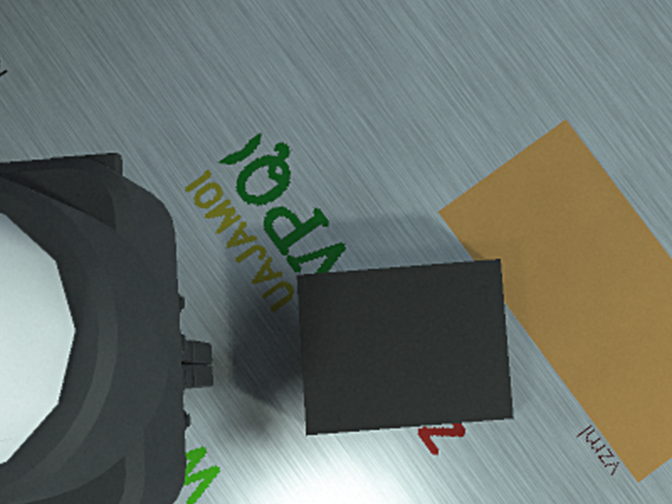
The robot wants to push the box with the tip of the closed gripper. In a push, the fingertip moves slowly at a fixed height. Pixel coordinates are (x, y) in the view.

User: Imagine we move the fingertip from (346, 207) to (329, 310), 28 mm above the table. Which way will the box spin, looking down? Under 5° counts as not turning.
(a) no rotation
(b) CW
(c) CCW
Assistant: c
